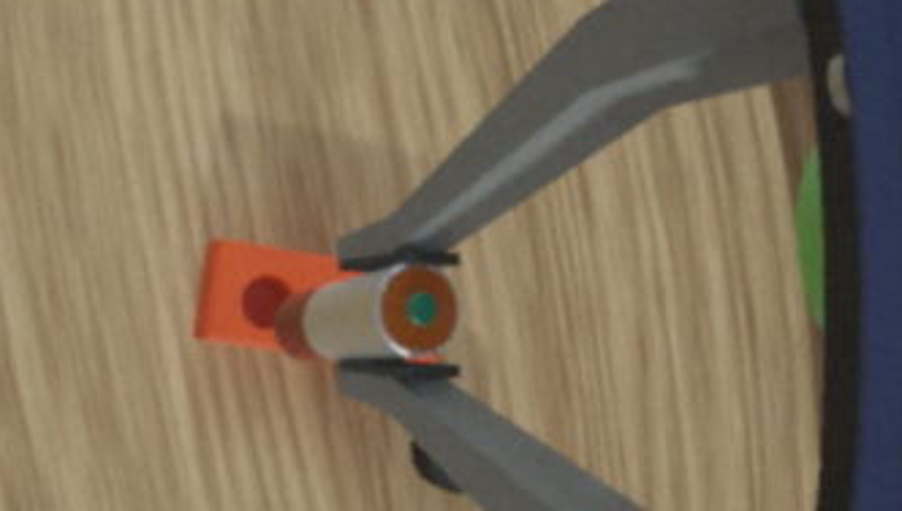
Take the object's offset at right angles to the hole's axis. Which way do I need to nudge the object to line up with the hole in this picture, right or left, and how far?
Right, 10 mm

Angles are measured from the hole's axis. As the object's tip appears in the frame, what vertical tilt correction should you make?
Tip tilted up

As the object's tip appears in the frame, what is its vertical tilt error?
Tip tilted down

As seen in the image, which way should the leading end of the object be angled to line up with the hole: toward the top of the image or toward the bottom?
top

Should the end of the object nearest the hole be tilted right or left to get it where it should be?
right

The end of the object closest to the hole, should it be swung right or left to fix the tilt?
It should be swung right.

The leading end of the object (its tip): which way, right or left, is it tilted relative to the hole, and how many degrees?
Left, 2°

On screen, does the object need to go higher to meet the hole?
Yes
